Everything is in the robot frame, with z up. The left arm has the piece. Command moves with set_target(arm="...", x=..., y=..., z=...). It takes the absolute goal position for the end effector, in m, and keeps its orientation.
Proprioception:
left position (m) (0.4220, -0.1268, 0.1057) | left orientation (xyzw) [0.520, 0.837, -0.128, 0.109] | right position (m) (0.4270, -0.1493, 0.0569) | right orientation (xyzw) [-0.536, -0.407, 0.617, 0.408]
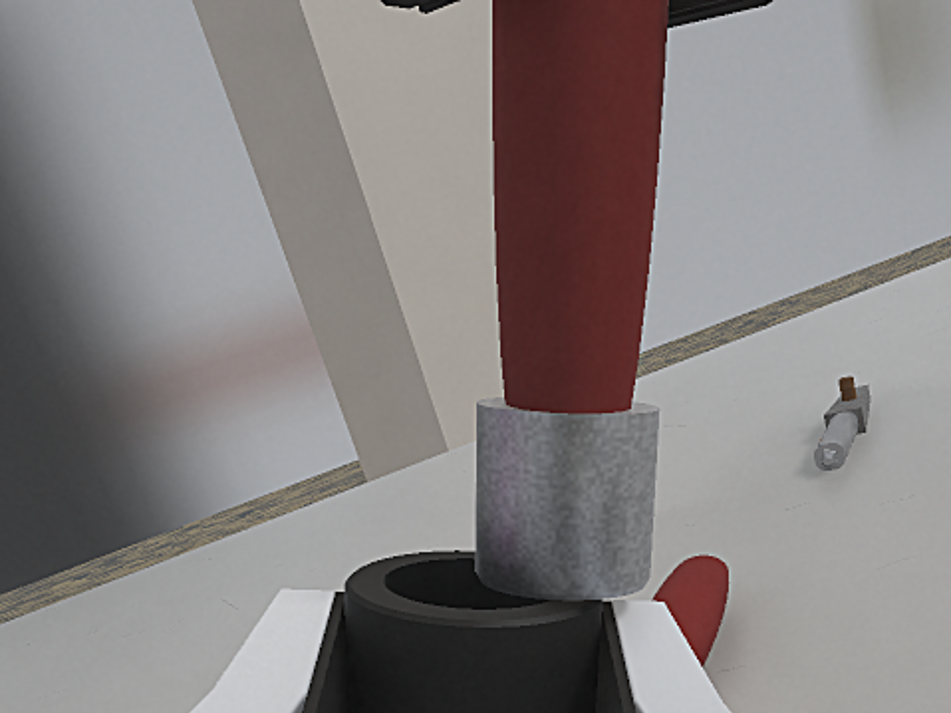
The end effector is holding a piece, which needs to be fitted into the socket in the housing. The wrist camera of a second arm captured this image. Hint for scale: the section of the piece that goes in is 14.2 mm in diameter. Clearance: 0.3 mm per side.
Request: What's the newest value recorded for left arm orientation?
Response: [0.520, 0.837, -0.128, 0.109]

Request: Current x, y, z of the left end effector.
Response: (0.4220, -0.1268, 0.1057)

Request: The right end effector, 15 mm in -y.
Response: set_target(arm="right", x=0.4270, y=-0.1643, z=0.0569)
